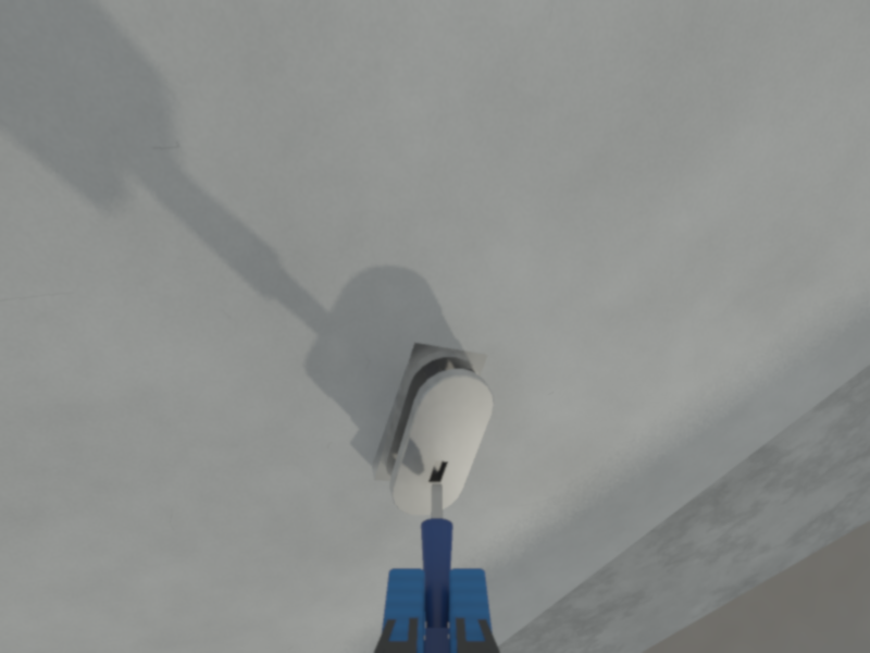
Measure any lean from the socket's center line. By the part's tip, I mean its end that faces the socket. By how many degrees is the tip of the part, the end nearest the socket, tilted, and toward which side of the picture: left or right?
17° to the right
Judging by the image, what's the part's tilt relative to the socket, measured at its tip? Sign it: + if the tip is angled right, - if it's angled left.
17°
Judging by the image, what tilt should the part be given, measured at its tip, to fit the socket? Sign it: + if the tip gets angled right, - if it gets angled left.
-17°
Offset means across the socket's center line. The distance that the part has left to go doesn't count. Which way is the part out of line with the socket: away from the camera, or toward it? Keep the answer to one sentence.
It is out of line away from the camera.
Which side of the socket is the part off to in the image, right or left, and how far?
Left, 2.1 mm
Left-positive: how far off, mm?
2.1 mm
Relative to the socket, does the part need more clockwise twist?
Yes.
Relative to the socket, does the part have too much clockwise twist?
No.
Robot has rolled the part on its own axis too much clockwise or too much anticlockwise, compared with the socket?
anticlockwise
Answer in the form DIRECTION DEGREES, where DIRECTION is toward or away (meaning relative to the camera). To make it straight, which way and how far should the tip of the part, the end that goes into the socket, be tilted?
away 6
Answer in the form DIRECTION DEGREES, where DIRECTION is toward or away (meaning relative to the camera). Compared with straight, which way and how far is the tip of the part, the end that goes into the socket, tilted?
toward 6
